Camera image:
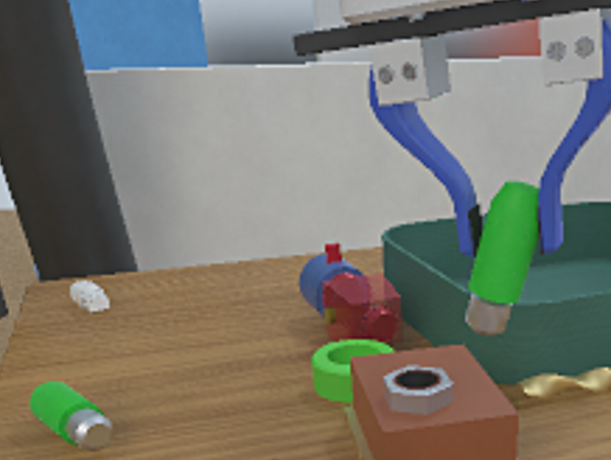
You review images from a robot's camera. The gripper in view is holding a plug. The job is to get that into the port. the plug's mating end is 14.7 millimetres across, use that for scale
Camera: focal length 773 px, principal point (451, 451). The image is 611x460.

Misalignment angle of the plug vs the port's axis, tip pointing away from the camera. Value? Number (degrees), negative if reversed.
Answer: 2
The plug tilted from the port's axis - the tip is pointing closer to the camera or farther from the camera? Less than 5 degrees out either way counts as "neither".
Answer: neither
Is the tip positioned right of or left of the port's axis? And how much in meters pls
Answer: right, 0.0241 m
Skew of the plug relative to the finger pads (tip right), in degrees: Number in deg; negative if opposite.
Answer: -21
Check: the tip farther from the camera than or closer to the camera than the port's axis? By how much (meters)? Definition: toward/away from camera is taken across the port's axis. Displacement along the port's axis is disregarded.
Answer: Hard to tell from this view: somewhere between 0.0070 m closer and 0.0040 m farther. A closer look or another angle would help.
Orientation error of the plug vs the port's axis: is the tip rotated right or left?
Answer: left
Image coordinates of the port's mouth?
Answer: (417, 379)
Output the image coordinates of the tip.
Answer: (483, 329)
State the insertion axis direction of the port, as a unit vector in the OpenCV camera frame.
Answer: [0.00, 0.87, 0.50]
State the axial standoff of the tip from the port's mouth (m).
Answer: 0.0190 m
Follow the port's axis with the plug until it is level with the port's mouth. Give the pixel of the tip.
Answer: (482, 377)
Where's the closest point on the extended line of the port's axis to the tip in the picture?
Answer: (416, 330)
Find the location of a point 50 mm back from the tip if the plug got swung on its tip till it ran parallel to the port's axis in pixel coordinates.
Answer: (486, 182)
